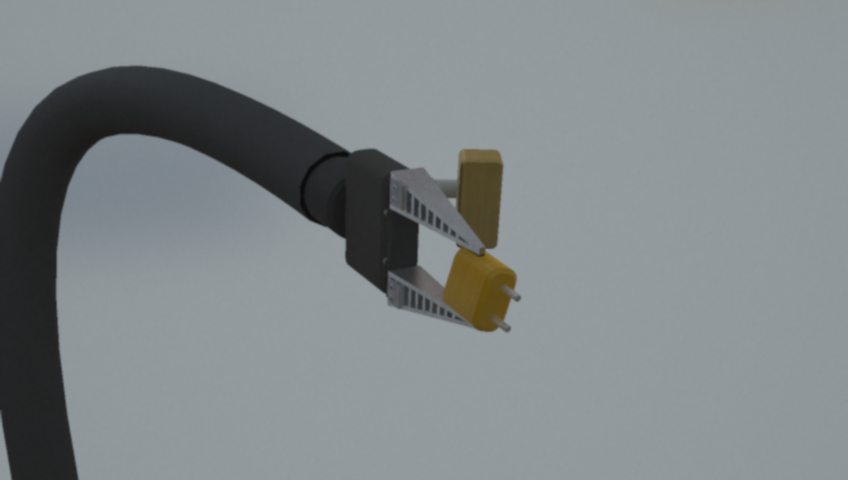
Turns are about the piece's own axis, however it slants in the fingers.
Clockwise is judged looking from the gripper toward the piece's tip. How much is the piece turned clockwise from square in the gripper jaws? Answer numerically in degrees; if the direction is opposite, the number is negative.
-16
